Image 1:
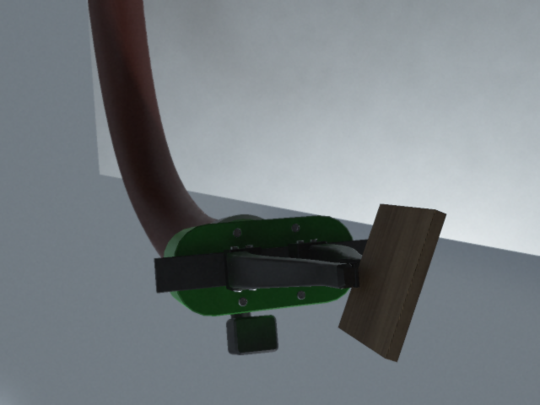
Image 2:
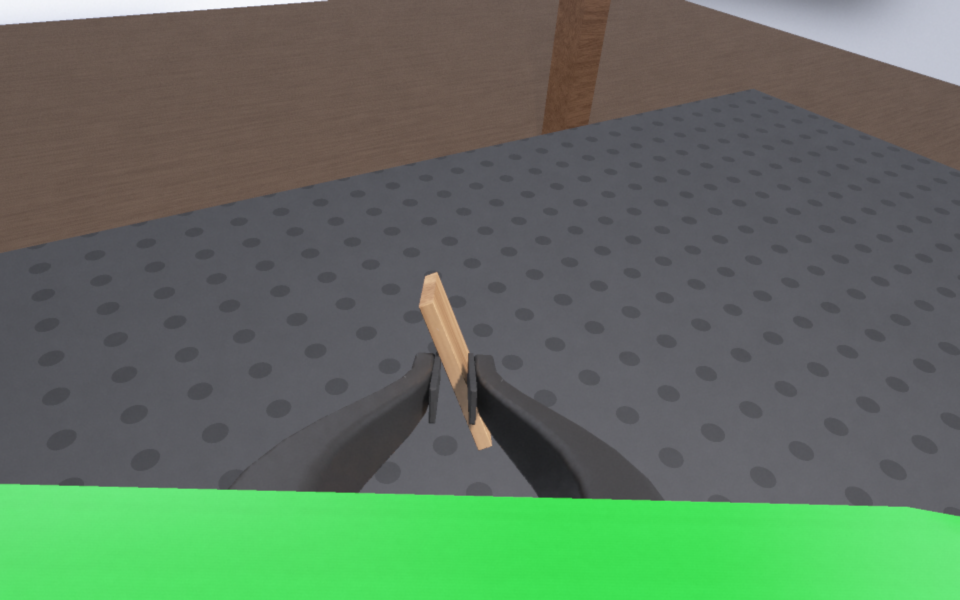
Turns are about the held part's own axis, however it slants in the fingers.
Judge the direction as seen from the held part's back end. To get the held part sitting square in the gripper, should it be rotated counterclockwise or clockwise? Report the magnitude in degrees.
clockwise, 23°
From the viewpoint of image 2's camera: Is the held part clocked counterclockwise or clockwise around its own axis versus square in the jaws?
counterclockwise
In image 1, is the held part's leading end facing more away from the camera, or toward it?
toward
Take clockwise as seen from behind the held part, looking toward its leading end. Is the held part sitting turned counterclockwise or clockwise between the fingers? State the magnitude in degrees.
counterclockwise, 23°
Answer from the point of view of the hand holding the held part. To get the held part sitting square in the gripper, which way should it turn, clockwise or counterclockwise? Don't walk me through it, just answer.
clockwise
